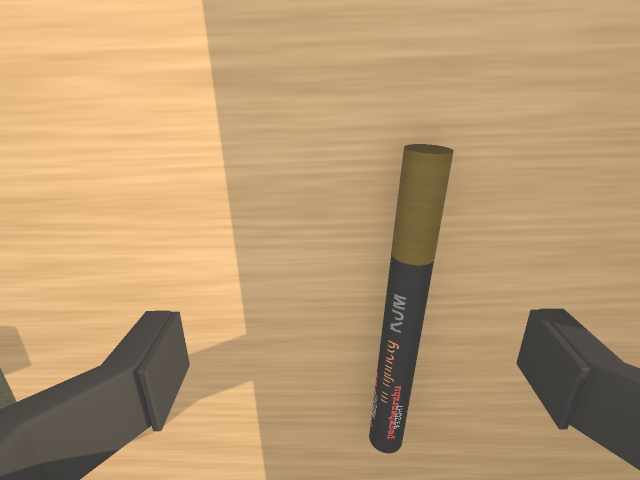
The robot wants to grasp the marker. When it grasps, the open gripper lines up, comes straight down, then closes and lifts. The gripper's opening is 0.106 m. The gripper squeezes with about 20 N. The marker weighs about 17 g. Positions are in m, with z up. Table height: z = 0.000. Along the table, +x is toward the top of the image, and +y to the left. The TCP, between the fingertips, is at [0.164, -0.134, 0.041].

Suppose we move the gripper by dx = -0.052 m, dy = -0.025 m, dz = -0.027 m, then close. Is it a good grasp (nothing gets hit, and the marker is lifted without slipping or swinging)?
No

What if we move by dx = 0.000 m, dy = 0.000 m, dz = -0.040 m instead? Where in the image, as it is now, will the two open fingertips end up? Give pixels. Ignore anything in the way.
[216, 274] and [475, 273]
